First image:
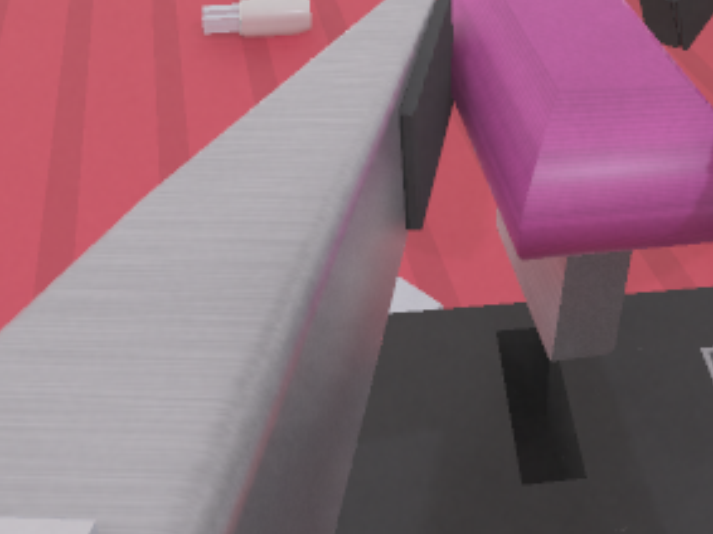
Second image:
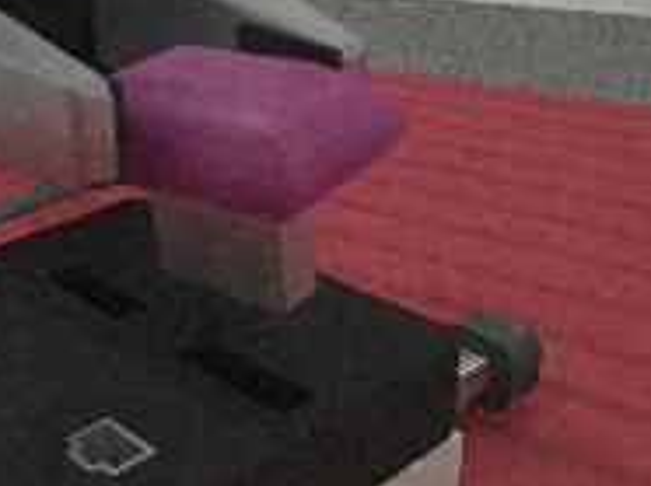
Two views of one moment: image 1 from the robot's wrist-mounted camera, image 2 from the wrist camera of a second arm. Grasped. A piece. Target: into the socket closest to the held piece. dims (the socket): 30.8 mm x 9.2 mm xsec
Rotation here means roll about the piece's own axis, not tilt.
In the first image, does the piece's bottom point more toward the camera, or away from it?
Away
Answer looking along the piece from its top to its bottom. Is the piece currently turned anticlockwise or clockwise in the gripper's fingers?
Anticlockwise
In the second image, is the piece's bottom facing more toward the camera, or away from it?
Away
